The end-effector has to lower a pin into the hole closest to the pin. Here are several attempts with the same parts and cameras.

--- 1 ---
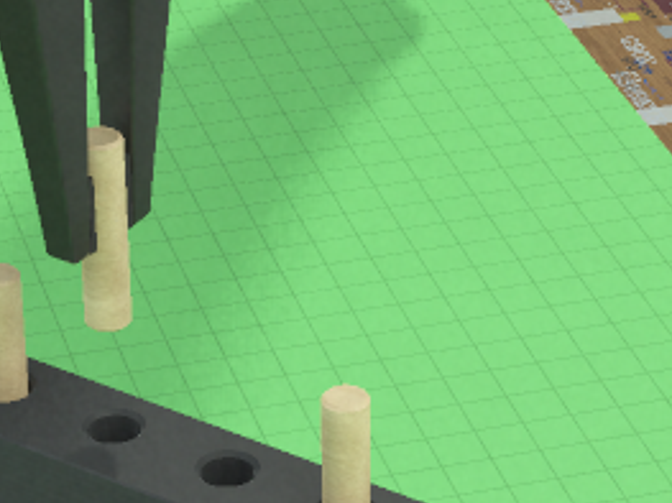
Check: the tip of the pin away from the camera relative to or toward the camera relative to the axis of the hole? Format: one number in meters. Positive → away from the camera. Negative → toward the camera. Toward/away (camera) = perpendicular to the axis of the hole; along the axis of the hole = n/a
0.000
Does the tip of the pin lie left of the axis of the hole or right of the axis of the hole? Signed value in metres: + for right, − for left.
0.000
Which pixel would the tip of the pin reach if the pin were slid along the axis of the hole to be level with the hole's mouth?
[113, 425]
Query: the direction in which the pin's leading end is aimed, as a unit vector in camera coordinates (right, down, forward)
[0.01, 0.85, 0.53]

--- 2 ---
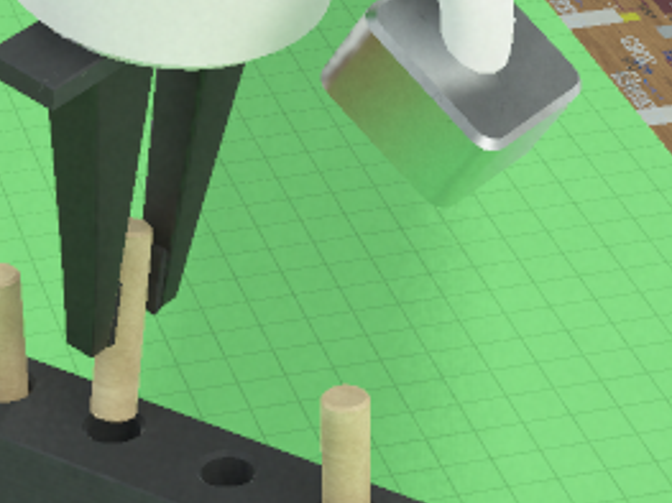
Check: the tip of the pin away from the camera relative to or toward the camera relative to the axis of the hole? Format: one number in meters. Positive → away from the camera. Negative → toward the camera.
0.003
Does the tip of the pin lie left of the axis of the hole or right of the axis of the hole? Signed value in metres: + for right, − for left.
0.000
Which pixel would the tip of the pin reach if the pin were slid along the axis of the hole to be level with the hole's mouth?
[113, 417]
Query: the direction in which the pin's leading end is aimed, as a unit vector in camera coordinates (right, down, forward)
[-0.10, 0.91, 0.40]

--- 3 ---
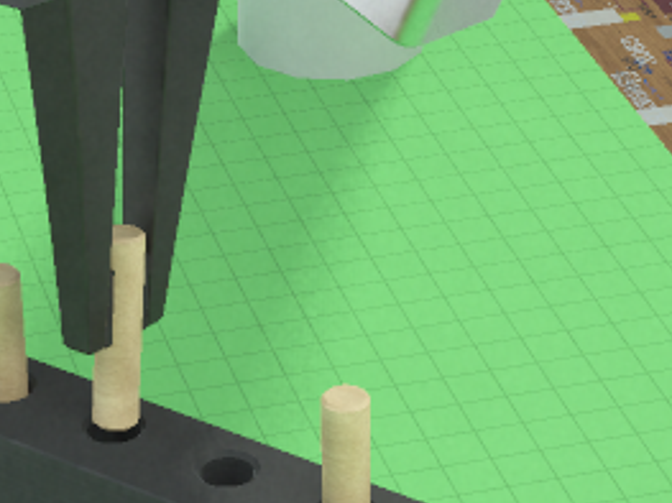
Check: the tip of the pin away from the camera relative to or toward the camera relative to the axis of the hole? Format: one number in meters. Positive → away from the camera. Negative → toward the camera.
0.000
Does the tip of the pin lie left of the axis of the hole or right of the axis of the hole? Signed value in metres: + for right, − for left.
0.000
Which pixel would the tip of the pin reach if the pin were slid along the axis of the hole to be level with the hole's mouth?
[115, 425]
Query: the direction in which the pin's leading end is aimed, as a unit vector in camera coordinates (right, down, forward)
[-0.06, 0.91, 0.40]

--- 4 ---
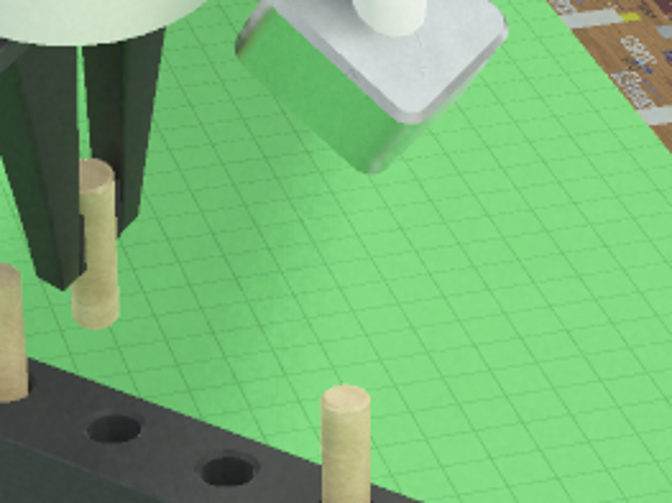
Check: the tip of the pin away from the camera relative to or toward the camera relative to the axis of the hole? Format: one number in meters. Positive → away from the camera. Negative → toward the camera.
0.008
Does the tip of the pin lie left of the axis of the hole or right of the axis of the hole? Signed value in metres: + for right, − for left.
-0.003
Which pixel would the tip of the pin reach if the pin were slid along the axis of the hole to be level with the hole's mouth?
[100, 405]
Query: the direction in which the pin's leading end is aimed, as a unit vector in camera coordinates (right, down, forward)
[-0.02, 0.63, 0.77]

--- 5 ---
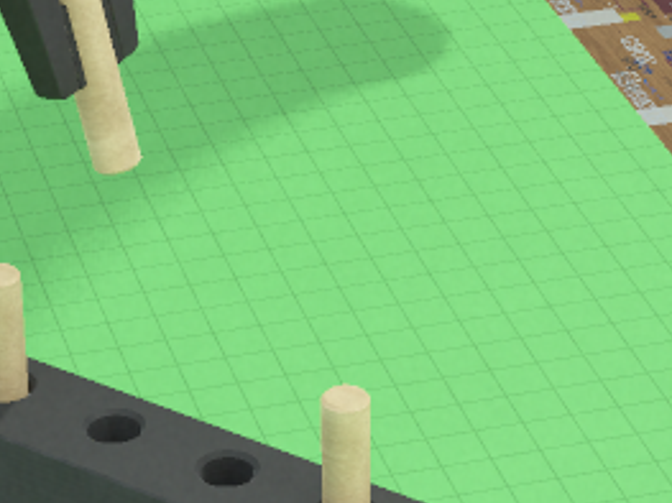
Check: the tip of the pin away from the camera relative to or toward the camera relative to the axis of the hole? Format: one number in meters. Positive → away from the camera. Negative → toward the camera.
-0.003
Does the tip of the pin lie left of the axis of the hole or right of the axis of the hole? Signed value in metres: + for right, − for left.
0.004
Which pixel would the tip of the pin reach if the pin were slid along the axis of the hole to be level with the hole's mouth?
[131, 432]
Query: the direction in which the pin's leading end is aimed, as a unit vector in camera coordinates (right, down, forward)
[0.21, 0.88, 0.43]

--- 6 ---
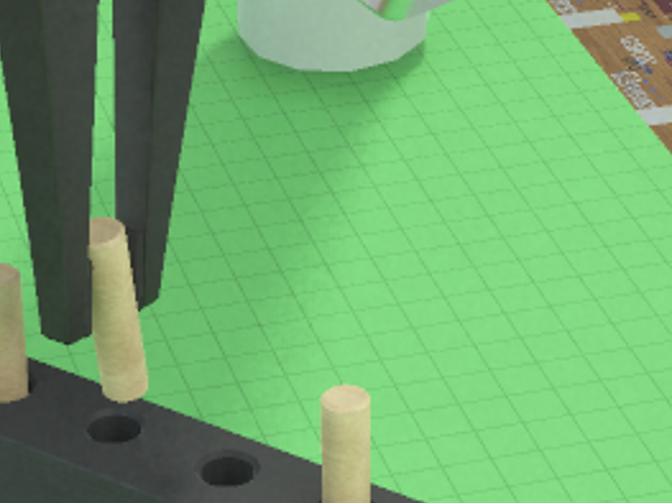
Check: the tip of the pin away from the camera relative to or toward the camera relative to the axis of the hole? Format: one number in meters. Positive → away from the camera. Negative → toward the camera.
-0.002
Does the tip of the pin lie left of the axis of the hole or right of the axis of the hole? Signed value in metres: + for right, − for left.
0.003
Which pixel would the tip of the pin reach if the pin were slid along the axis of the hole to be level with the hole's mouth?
[127, 429]
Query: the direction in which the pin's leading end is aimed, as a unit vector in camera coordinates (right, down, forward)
[0.08, 0.74, 0.67]

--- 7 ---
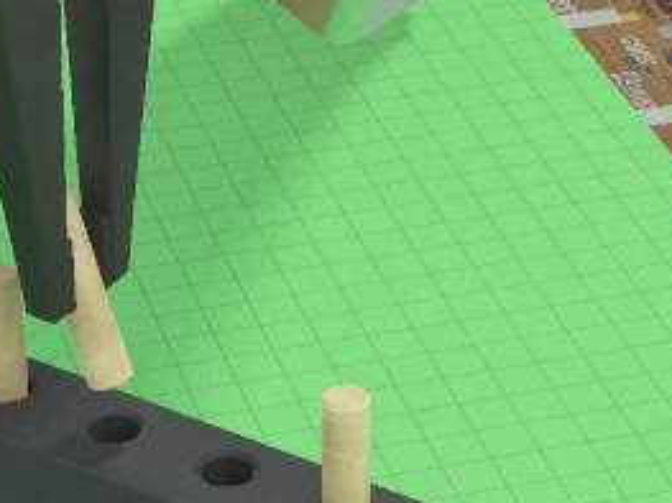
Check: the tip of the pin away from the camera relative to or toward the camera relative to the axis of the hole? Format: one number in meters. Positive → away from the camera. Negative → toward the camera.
-0.002
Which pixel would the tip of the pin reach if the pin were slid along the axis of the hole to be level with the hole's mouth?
[114, 430]
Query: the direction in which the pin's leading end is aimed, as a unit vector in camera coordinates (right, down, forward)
[0.28, 0.90, 0.33]

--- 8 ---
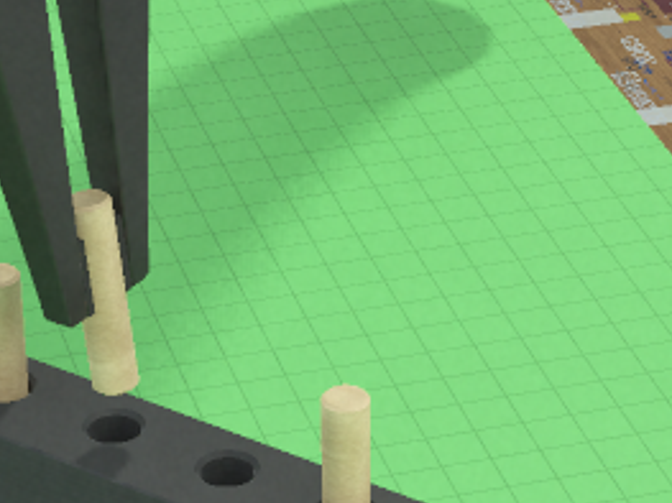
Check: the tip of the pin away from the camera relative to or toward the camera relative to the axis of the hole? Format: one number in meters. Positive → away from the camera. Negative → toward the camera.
-0.006
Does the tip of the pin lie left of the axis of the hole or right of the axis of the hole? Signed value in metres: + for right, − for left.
0.001
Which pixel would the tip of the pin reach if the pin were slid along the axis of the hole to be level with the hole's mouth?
[119, 439]
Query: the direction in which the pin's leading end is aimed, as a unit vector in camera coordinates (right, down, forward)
[0.11, 0.87, 0.47]
